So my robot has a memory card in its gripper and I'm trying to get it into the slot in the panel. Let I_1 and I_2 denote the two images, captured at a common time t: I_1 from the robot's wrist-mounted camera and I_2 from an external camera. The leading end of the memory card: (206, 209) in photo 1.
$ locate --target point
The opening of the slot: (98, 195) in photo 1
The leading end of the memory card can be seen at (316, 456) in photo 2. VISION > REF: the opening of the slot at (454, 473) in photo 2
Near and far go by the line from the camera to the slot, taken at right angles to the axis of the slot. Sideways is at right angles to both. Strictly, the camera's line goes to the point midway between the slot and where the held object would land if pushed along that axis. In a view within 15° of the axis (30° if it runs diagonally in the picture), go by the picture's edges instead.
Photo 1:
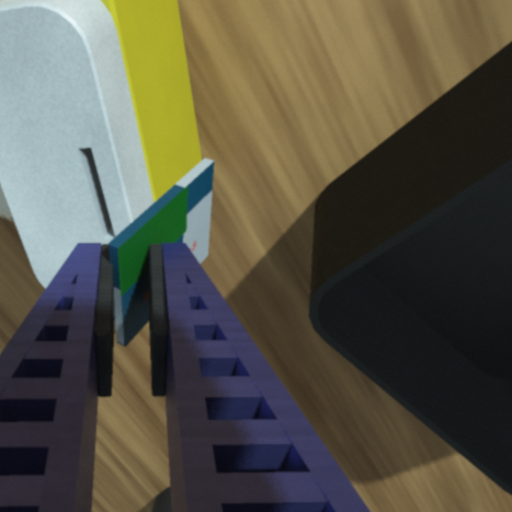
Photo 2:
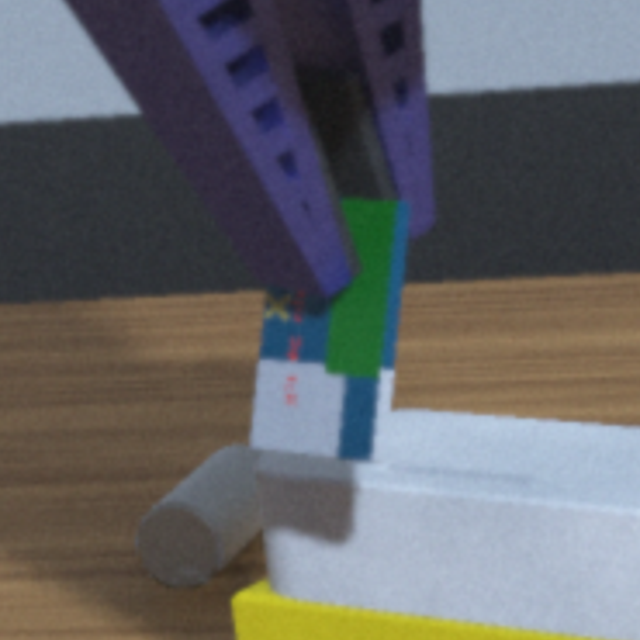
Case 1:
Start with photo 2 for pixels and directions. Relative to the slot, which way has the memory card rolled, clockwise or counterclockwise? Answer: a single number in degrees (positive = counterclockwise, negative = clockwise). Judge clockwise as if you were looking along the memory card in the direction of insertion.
-12
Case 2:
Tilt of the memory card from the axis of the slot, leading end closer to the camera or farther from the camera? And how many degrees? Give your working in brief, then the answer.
If it were straight, the memory card would be seen about 75° from end-on
It's seen about 89° from end-on
Its rear end leans 89 - 75 = 14° farther from the camera, so its leading end points closer to the camera
Answer: closer, 14°
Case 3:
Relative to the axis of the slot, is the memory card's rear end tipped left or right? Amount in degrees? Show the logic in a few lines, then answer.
Leading end at (316, 456)
30 mm back along its center line: (340, 216)
If it were straight, that would be at (287, 220)
The difference has a component of 51.8 px right
At about 8.13 px/mm, that's 51.8 / 8.13 = 6.4 mm
Its rear end leans asin(6.4 / 30) = 12° that way, so its leading end points left
Answer: right, 12°
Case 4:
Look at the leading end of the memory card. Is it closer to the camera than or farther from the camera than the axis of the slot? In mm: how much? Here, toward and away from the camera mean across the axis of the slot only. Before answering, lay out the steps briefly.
Photo 2: leading end at (316, 456), slot at (454, 473)
Photo 1: leading end at (206, 209), slot at (98, 195)
Let g be the gap along the axis, d the offset away from photo 2's camera, and s the offset to the right in photo 2
s ≈ -17.3 mm
In photo 2 it looks 4.0 mm out along the axis: 0.96 g + 0.27 d + 0.01 s = 4.0
In photo 1 it looks -10.3 mm out along the axis: 0.59 g + 0.8 d - 0.11 s = -10.3
Solving: g = 10.9 mm, d = -23.3 mm
Answer: closer, 23.3 mm
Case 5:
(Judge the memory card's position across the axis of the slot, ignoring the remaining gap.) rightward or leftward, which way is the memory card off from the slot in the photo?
leftward
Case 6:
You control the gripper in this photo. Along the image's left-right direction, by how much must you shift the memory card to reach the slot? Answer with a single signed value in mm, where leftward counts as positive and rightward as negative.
-17.3 mm
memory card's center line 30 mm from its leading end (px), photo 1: (123, 292)
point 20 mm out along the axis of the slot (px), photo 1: (67, 241)
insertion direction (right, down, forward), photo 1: [0.26, -0.58, 0.77]
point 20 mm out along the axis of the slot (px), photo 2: (437, 326)
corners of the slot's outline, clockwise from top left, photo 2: (372, 469), (386, 463), (538, 477), (524, 484)
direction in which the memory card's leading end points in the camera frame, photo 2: [-0.10, 0.99, -0.06]
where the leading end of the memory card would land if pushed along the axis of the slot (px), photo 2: (326, 539)
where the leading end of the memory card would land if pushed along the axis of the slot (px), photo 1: (215, 184)
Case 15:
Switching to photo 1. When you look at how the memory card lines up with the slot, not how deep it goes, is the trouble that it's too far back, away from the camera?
No
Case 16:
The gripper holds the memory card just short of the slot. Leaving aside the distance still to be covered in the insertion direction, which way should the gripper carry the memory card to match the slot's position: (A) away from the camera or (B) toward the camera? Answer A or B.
A
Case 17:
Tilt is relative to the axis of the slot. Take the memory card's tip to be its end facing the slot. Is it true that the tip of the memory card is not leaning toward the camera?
No
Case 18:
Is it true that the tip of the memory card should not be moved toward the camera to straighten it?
Yes
